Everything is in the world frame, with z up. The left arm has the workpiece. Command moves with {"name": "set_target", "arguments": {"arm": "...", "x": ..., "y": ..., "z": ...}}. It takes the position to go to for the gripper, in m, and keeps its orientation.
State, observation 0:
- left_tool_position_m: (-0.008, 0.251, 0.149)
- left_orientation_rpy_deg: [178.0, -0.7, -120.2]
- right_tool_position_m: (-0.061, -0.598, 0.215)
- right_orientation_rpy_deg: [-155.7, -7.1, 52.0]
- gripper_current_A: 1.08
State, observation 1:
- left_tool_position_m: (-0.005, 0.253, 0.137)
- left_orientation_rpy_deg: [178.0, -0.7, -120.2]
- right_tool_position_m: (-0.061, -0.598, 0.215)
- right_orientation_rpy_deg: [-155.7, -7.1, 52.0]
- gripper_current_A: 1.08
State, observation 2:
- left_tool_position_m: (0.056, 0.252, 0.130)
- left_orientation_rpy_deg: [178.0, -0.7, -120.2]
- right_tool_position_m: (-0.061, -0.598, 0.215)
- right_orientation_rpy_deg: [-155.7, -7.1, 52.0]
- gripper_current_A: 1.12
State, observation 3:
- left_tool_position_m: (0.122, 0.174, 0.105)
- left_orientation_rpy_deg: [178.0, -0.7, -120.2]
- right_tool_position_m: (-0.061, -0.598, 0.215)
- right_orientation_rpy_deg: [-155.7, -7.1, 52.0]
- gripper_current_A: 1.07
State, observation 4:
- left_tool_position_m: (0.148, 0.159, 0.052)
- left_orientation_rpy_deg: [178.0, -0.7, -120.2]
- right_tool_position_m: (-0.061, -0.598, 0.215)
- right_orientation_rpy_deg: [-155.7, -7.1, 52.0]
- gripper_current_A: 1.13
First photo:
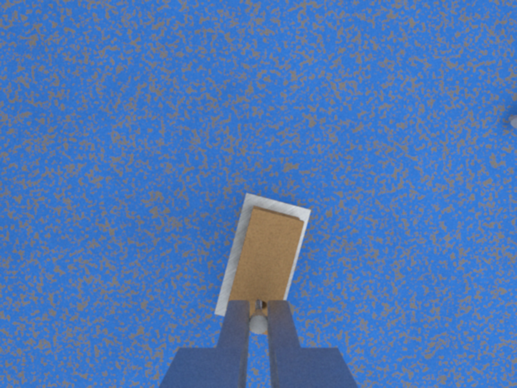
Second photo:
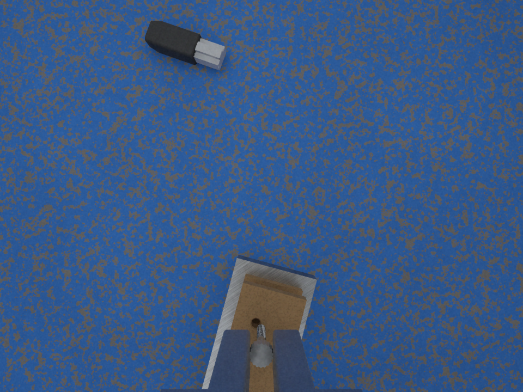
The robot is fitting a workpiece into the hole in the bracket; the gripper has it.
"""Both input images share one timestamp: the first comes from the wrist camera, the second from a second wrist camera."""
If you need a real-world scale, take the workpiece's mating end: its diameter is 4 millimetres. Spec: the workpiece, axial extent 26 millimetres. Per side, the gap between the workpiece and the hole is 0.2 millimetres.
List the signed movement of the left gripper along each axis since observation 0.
(0.156, -0.092, -0.097)
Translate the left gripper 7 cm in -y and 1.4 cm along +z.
{"name": "set_target", "arguments": {"arm": "left", "x": 0.148, "y": 0.089, "z": 0.066}}
